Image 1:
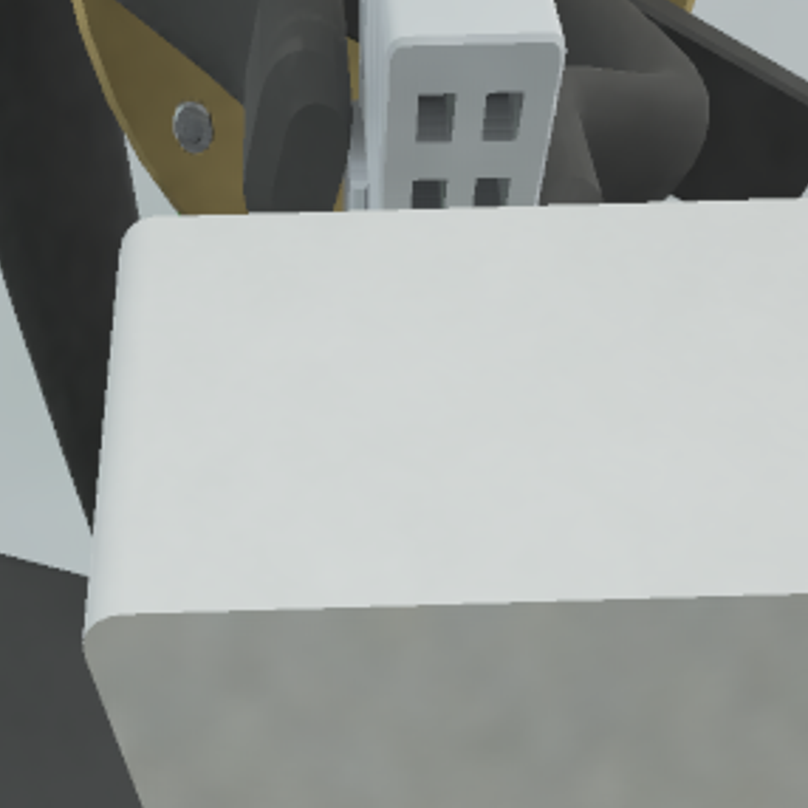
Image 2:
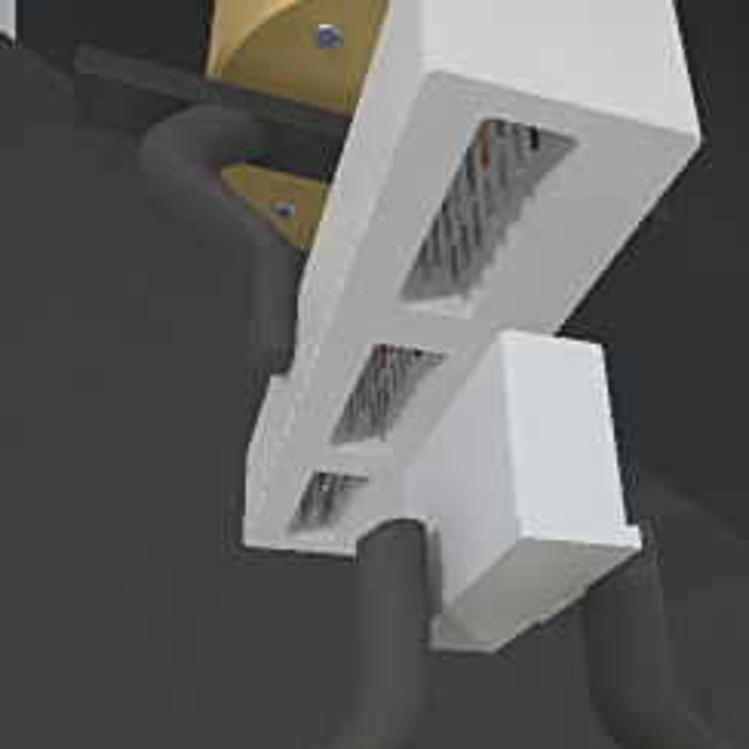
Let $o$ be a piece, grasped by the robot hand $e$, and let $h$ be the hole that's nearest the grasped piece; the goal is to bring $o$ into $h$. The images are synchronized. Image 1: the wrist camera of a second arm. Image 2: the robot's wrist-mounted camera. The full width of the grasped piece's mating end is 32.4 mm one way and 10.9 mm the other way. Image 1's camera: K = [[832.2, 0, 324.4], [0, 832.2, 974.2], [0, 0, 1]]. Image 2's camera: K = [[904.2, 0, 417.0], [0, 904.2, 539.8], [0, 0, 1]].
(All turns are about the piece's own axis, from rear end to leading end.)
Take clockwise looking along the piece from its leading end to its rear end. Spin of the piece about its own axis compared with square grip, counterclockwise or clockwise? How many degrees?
Counterclockwise, 19.8 deg

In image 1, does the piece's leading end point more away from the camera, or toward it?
Toward

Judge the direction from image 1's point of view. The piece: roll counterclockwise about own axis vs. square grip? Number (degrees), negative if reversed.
19.8
